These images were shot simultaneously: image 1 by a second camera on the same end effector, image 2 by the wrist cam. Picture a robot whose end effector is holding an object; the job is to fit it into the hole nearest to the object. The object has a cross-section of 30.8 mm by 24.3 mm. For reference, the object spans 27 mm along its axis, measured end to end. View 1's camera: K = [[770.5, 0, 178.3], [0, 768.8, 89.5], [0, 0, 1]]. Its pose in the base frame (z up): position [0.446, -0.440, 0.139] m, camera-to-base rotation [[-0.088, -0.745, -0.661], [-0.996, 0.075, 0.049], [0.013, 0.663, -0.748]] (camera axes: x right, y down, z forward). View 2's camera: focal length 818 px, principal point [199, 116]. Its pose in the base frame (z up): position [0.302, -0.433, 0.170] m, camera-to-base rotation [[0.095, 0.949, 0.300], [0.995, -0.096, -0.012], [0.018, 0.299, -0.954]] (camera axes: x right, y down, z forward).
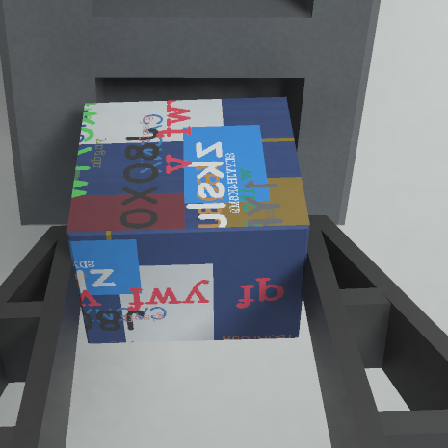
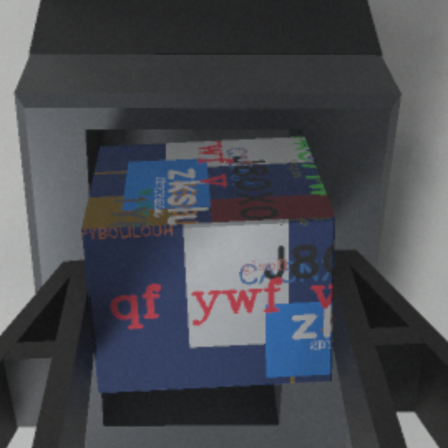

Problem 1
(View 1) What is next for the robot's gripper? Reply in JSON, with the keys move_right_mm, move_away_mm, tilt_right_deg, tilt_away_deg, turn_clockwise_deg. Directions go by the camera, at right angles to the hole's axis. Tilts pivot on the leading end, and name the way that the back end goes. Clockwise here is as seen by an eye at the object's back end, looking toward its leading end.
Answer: {"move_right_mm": 1.8, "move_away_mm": 0.1, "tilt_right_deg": 1, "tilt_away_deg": -7, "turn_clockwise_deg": 3}
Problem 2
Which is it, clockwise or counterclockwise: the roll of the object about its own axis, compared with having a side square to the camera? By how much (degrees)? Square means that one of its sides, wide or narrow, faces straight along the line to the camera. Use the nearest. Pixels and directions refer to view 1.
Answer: counterclockwise, 1 deg
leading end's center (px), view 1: [187, 156]
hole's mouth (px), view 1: [198, 146]
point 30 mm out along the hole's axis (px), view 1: [206, 277]
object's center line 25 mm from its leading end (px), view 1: [190, 281]
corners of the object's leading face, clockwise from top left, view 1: [85, 101], [286, 95], [279, 205], [100, 210]
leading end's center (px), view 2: [205, 212]
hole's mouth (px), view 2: [193, 202]
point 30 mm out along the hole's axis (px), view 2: [195, 335]
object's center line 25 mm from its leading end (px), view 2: [211, 303]
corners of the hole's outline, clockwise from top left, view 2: [85, 129], [302, 129], [291, 268], [93, 269]
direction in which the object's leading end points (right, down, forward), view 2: [-0.02, -0.35, 0.94]
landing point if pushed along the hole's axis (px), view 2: [205, 202]
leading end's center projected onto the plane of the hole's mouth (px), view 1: [187, 146]
